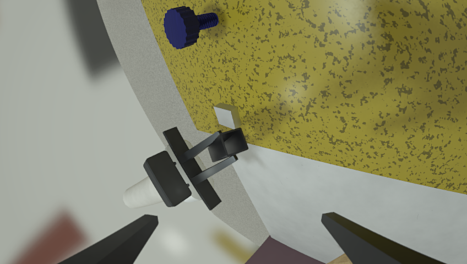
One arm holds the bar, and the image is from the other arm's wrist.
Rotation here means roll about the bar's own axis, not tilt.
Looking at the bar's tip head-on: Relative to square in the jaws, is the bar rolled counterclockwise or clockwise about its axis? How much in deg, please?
Clockwise, 13°
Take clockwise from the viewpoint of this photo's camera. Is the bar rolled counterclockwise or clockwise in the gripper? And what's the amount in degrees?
Clockwise, 13°
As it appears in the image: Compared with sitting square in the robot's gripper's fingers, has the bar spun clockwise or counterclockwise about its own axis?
Clockwise
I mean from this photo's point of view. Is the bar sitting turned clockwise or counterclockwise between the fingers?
Clockwise
